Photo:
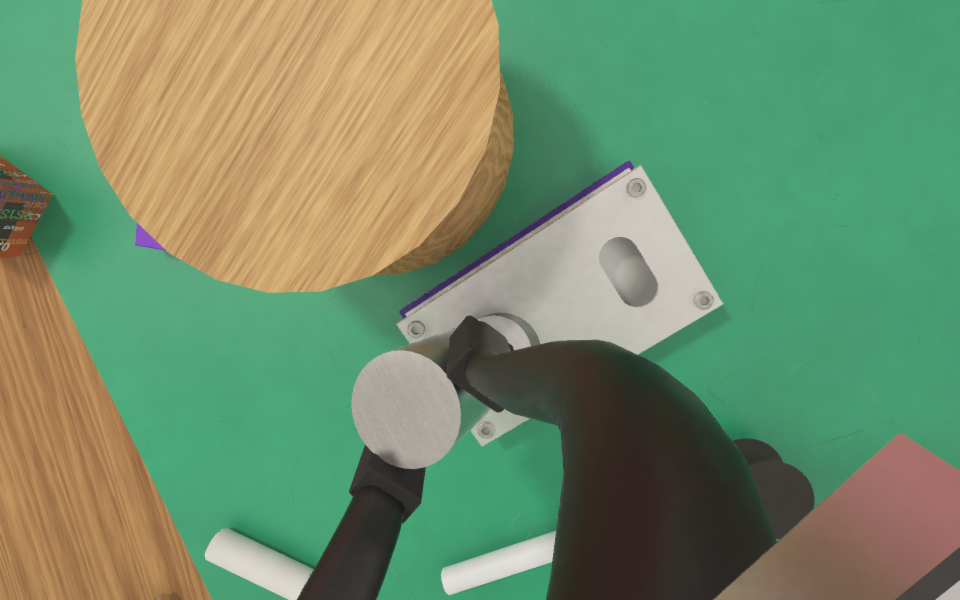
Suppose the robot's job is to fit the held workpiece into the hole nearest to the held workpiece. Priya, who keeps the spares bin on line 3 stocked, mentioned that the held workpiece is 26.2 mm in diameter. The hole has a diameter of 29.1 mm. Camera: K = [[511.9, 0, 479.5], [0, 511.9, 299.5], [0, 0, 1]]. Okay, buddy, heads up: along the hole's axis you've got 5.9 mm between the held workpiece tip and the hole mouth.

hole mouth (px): (500, 351)
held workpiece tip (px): (495, 352)
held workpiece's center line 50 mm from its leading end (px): (441, 386)
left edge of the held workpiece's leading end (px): (460, 348)
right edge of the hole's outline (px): (541, 354)
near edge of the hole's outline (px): (503, 312)
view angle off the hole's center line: 17 degrees
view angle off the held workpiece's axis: 19 degrees
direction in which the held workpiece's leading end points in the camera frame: [0.30, -0.08, 0.95]
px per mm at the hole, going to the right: 2.8
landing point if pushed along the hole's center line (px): (495, 348)
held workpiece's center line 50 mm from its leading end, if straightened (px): (490, 409)
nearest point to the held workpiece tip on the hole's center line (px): (500, 356)
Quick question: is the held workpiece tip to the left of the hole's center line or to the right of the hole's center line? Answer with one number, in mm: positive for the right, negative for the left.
-2.0
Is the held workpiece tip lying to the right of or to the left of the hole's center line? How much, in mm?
left, 2.0 mm
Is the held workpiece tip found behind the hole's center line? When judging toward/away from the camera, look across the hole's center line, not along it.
no
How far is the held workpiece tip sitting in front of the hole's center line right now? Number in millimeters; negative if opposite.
1.3
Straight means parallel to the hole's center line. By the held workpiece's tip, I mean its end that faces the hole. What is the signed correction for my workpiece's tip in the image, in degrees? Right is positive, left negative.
-15°
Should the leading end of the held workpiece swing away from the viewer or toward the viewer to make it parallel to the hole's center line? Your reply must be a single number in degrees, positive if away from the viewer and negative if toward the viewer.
-5
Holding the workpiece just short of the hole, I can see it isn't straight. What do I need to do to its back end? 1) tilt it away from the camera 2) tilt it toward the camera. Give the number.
1
